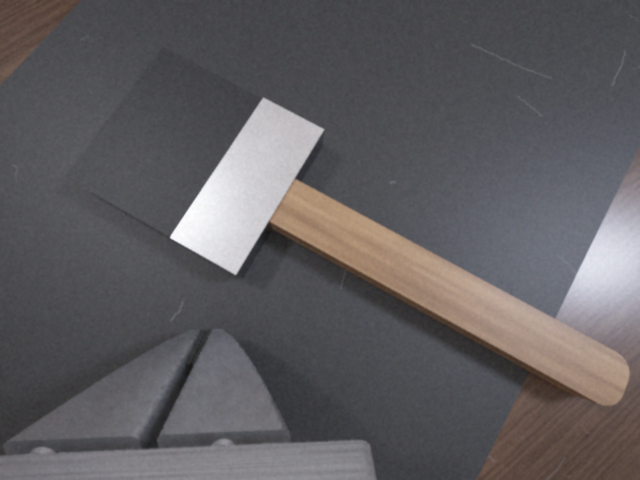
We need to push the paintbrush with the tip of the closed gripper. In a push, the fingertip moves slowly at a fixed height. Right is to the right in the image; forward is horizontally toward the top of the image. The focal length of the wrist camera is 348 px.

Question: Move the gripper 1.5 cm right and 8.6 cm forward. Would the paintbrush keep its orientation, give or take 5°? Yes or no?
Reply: No

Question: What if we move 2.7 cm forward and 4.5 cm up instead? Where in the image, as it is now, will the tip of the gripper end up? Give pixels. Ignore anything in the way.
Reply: (158, 231)

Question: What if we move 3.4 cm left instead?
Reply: (104, 341)
